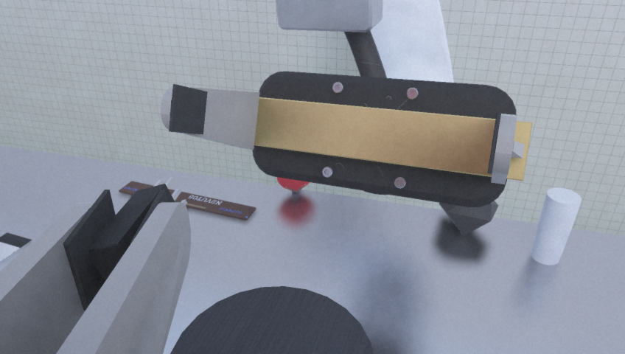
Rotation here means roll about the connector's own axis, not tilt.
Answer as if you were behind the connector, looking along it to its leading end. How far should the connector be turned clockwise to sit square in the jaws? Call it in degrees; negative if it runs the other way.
19
